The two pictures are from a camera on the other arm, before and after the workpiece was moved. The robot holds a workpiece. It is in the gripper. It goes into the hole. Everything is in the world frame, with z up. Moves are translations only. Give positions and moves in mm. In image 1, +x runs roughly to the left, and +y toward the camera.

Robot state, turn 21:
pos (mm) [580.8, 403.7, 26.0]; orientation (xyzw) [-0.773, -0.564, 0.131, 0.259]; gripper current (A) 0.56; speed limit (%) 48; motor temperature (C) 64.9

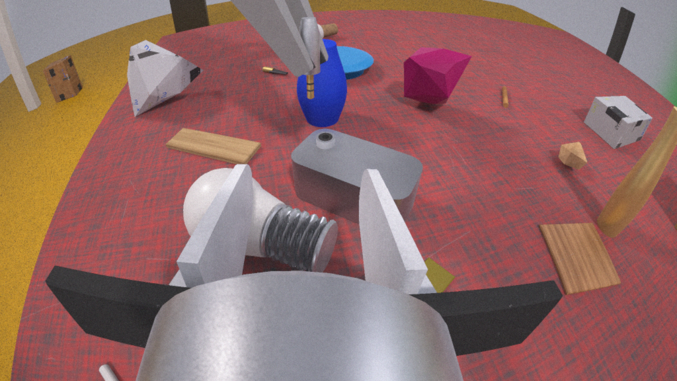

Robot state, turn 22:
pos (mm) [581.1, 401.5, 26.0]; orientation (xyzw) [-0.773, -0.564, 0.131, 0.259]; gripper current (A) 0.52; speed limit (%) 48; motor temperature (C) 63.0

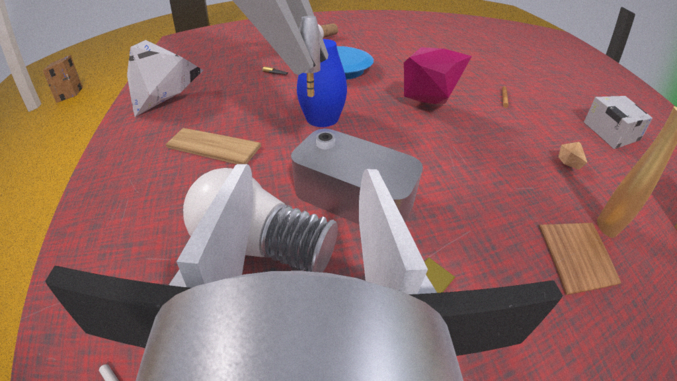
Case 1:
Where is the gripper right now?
[581.1, 401.5, 26.0]

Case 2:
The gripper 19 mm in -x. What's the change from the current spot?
[-19.0, 0.0, 0.0]

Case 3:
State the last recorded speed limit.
48%
